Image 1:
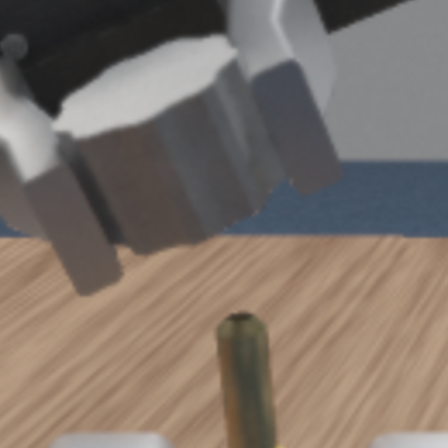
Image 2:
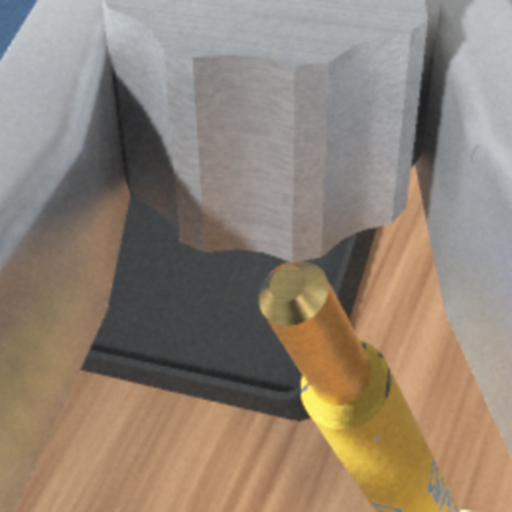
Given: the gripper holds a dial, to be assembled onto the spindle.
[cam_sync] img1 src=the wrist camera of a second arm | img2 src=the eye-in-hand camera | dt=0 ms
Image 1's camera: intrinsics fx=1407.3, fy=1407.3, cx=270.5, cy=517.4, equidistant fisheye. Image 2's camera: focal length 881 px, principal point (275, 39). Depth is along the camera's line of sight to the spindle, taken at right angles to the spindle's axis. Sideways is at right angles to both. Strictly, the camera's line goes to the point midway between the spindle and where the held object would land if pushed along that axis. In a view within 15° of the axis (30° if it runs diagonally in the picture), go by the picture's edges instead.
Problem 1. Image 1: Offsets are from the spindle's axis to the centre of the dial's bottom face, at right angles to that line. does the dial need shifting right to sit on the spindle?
yes
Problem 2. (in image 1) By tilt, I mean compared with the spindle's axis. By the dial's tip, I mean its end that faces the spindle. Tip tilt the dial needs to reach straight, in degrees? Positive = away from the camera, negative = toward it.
-11°
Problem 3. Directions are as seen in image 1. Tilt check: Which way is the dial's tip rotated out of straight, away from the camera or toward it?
The tip is rotated 11° away from the camera.
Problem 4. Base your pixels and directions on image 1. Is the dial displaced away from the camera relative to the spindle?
No
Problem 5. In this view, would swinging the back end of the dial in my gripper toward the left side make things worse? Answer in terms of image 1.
Yes
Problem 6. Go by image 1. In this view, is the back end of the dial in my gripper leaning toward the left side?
Yes
